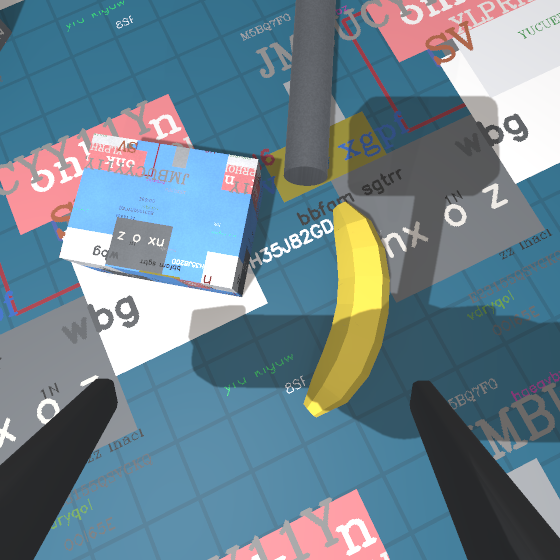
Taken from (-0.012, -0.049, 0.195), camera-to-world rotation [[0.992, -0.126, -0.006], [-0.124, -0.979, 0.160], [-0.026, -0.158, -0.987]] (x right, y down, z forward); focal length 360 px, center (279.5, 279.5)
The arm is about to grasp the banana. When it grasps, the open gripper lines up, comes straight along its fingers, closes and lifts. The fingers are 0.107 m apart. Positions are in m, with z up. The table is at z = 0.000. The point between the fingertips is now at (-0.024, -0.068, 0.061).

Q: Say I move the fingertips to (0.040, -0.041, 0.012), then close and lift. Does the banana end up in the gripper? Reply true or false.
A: true
